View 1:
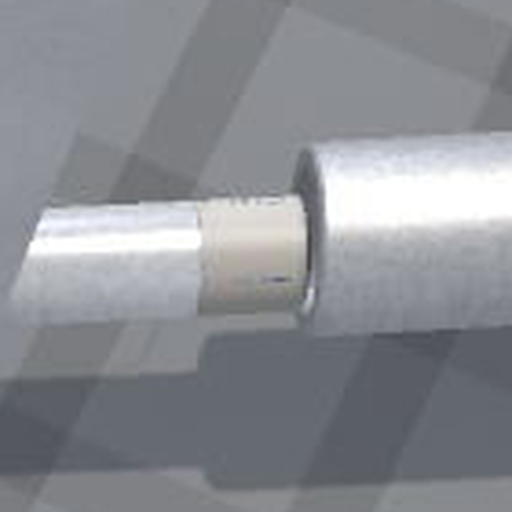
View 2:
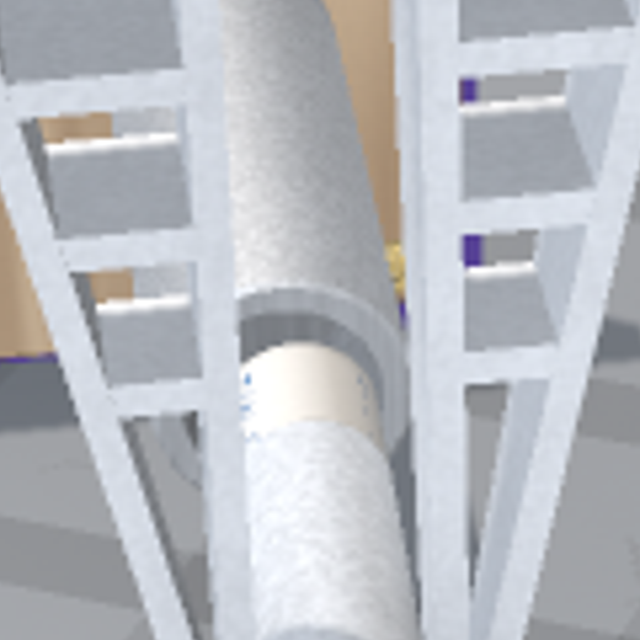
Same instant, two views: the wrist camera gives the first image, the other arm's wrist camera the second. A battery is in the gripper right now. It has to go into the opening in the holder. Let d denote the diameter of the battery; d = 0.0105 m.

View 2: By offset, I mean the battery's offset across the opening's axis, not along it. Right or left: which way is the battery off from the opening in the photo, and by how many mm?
Right, 0.8 mm
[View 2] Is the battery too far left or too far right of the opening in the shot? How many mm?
Right, 0.8 mm
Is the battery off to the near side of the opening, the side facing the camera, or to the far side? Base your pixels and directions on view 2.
far
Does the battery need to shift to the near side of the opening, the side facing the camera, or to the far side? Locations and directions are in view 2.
near
